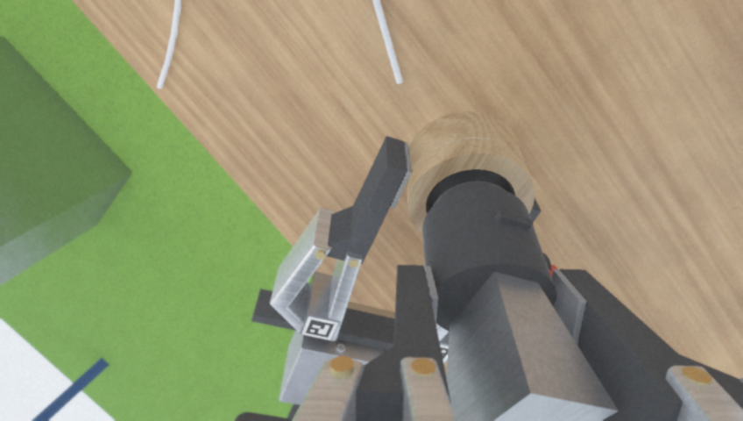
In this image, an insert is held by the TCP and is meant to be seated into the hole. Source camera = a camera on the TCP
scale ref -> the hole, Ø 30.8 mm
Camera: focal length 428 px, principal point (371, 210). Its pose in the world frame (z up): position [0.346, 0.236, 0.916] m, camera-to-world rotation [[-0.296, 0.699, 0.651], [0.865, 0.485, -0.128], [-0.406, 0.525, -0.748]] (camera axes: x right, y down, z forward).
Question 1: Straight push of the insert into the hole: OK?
Yes. It's lined up and straight, so guide it straight in.

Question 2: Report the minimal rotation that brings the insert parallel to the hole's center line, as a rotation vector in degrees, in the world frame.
[0, 0, 0]

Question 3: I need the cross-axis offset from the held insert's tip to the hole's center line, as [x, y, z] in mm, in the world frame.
[0.0, -0.1, 0.0]

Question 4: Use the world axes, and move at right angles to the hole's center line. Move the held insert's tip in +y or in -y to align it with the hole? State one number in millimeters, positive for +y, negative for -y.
-0.1

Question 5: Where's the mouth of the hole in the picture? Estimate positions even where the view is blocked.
(470, 204)

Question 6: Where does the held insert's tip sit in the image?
(471, 212)

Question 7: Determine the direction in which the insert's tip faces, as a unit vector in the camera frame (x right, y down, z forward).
[0.03, -0.67, 0.74]

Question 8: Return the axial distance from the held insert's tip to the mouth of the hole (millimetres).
4.1 mm

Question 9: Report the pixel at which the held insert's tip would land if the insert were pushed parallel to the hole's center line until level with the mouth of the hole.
(470, 204)
